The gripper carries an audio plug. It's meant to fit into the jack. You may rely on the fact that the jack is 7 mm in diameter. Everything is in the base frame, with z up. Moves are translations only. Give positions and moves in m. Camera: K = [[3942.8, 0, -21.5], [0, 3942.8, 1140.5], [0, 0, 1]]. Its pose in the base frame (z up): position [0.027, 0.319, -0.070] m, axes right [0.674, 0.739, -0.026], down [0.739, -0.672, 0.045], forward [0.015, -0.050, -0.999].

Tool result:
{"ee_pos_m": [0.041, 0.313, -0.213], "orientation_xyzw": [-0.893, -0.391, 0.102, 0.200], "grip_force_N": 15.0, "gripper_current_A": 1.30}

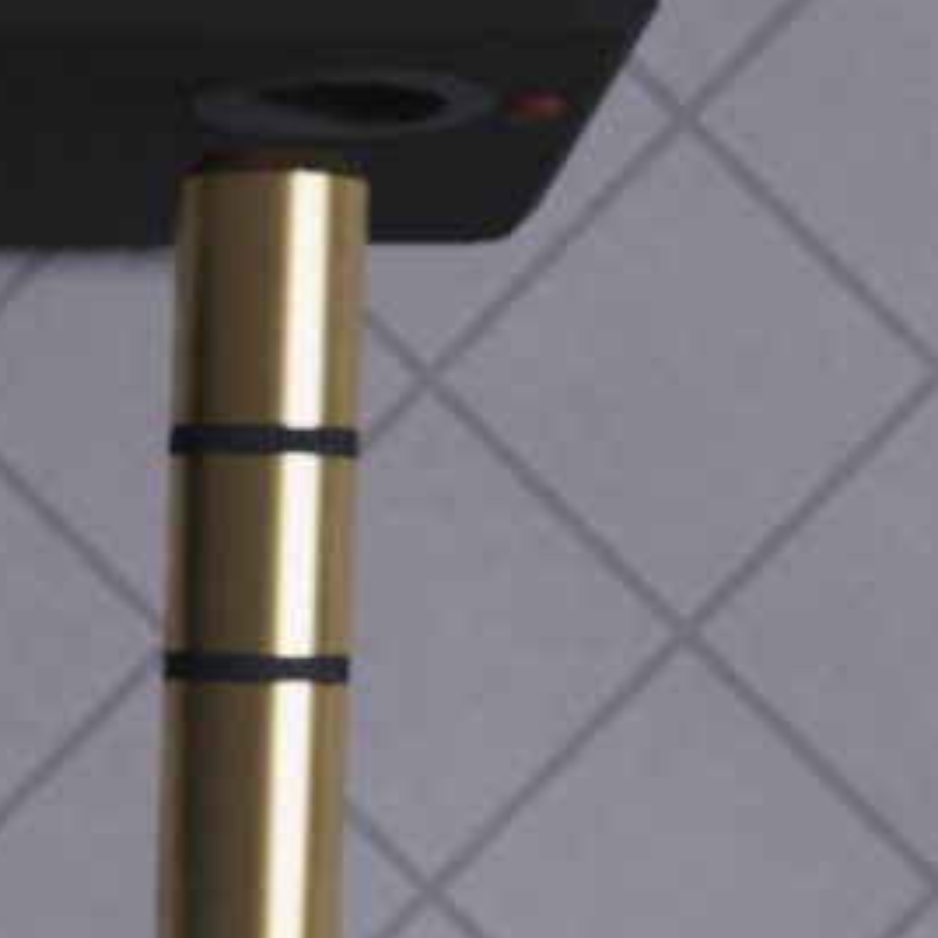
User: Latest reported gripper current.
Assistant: 1.30 A
